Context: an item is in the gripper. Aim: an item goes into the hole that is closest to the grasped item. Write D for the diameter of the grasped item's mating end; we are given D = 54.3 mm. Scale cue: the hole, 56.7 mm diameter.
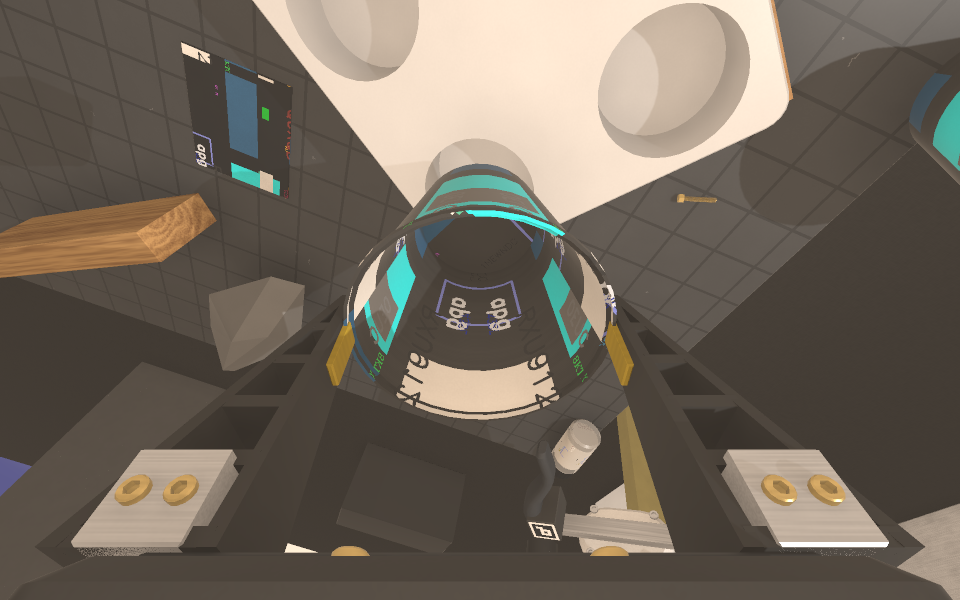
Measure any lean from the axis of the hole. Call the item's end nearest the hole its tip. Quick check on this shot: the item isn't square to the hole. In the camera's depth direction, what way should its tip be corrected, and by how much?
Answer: Toward the camera, 6.7°
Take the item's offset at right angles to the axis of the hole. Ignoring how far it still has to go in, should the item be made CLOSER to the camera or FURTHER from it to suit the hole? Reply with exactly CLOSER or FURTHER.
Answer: FURTHER
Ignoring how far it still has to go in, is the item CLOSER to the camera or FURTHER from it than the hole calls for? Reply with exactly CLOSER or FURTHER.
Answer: CLOSER
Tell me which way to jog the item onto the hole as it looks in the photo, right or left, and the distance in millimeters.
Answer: Left, 5.0 millimeters
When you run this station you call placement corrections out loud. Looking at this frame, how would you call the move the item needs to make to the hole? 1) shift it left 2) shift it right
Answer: 1
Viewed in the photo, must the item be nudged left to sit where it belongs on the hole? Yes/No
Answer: Yes
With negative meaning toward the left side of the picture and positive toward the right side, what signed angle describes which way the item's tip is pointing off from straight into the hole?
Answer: -7.6°
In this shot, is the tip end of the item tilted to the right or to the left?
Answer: It's tilted to the left.
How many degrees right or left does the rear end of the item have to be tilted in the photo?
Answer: 7.6° left.
